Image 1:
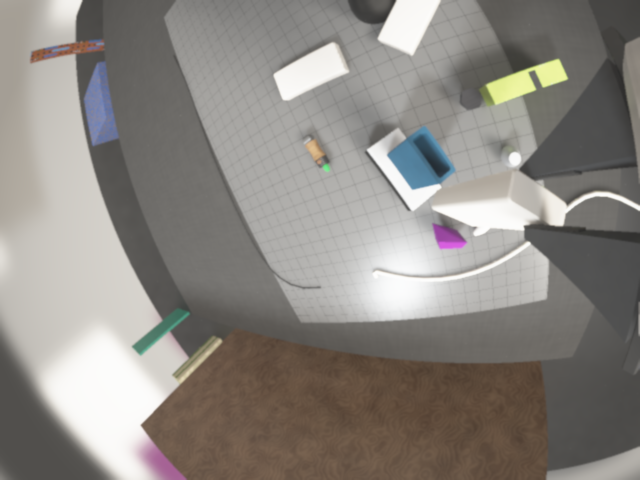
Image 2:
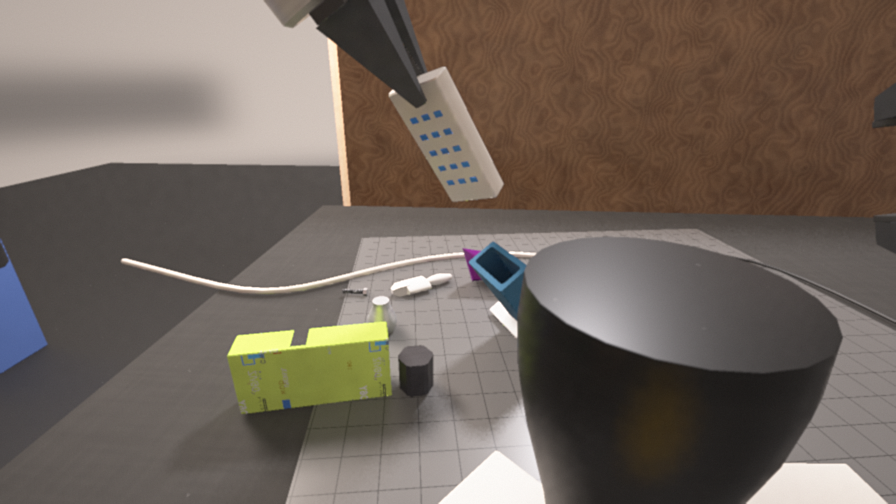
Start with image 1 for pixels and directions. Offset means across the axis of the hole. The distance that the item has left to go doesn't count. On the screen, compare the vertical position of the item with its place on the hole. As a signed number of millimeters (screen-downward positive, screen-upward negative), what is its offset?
+43 mm

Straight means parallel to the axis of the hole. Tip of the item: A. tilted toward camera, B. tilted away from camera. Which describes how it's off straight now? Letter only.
B

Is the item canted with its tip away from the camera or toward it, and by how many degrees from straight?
Tip away from the camera, 5°

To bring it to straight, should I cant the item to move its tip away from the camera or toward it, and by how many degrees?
Tip toward the camera, 5°

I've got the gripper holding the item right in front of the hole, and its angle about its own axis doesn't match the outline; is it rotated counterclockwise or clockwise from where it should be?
It's rotated 34° counterclockwise from where it should be.

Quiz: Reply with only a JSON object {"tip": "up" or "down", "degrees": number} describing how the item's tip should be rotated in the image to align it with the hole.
{"tip": "up", "degrees": 2}

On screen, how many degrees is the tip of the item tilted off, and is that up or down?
2°, down

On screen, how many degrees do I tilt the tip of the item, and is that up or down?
2°, up

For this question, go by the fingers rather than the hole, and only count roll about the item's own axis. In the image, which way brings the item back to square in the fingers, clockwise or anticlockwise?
anticlockwise

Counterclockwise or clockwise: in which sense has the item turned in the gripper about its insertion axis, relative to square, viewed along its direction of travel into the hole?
Clockwise

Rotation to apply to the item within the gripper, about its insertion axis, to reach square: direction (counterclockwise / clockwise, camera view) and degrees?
counterclockwise, 24°
